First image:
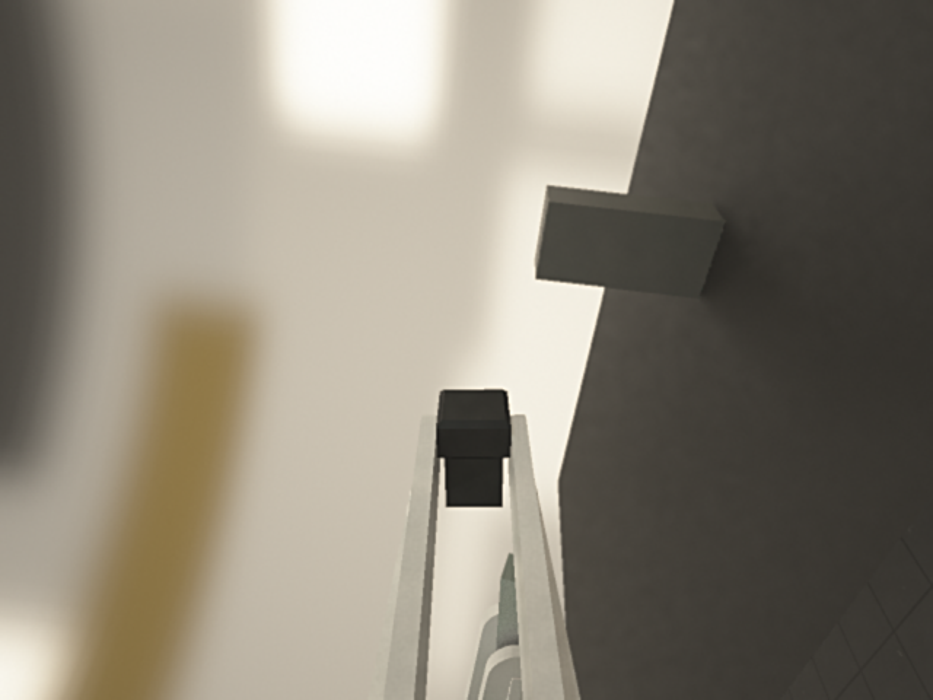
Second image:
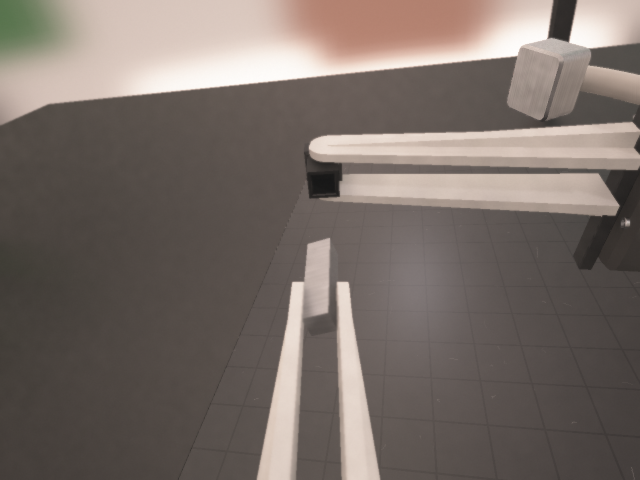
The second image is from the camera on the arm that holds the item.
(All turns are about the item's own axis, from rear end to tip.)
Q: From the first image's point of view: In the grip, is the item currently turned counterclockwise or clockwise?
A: Clockwise

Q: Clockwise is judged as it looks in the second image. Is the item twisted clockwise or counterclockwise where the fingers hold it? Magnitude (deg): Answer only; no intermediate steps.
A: 21 deg counterclockwise

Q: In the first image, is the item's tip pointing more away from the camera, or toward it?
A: Toward

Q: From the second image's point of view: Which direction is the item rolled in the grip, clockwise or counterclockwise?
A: Counterclockwise

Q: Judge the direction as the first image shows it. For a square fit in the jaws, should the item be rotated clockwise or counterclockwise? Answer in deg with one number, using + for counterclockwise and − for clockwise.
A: 21
